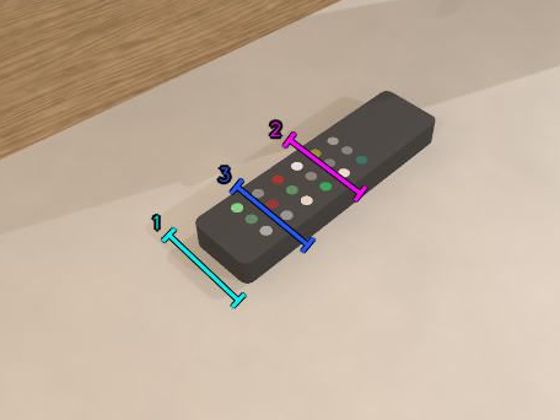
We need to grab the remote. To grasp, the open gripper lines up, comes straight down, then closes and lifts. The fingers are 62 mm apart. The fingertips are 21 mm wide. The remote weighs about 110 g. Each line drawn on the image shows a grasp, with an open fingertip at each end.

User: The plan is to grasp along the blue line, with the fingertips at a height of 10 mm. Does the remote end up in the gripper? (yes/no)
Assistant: yes
